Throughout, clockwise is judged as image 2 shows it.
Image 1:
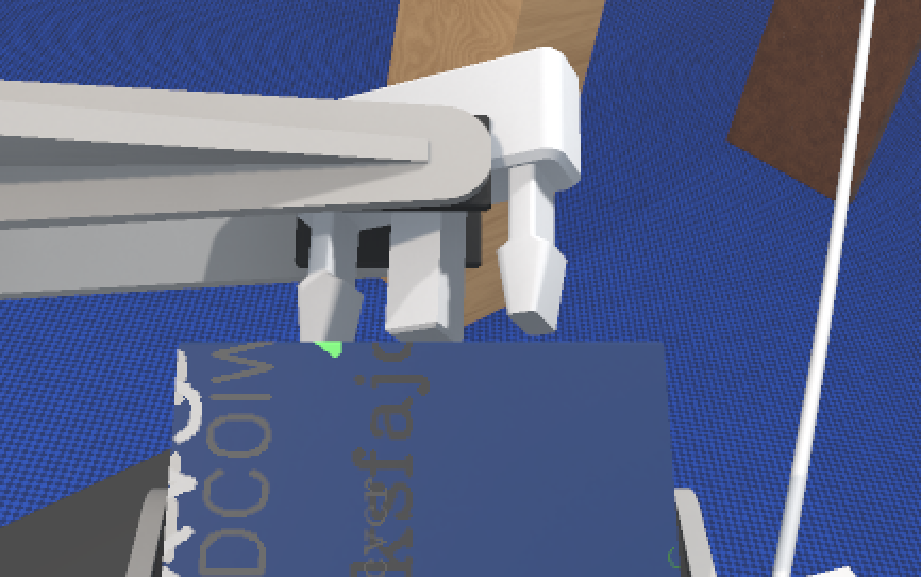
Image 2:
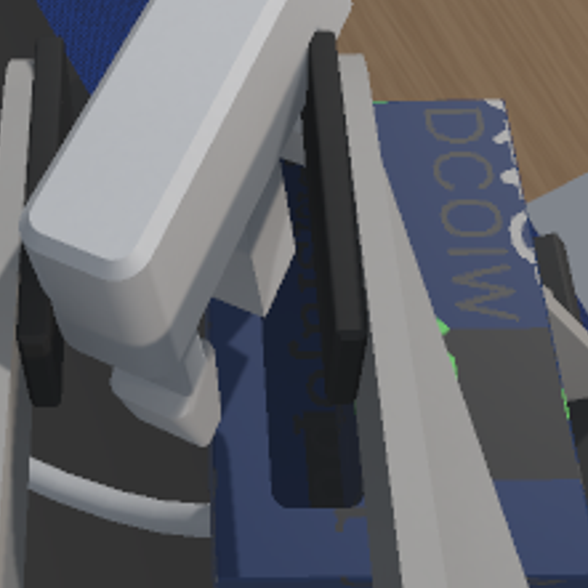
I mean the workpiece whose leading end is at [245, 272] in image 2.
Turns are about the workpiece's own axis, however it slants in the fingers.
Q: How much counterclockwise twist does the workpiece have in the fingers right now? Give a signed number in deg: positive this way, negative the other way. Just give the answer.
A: -27
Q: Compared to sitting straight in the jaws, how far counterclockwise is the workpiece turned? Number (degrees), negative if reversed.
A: -27
